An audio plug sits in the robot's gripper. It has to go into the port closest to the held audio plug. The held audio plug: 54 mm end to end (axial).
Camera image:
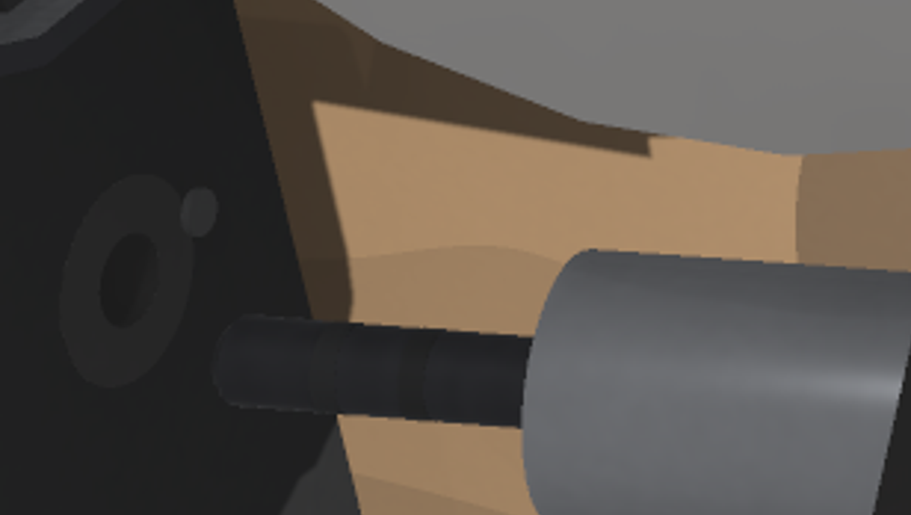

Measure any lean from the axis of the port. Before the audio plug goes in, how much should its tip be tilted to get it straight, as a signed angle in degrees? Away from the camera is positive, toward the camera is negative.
+2°
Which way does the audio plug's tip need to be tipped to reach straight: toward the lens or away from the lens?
Away from the lens, by 2°.
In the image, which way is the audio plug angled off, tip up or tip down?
Tip down
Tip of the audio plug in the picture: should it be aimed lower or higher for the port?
higher
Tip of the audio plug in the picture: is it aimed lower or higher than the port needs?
lower
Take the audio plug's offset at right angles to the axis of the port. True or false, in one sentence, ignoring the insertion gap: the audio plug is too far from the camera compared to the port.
False, it is not too far from the camera.
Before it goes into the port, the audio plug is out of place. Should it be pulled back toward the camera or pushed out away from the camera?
Pushed out
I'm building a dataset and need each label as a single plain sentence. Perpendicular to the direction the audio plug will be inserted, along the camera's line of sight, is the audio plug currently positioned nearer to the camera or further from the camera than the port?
It is positioned nearer to the camera.
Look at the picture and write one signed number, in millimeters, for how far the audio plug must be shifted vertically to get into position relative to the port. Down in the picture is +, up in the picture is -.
-3 mm
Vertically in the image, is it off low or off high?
Low
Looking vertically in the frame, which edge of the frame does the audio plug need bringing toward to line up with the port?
The top edge
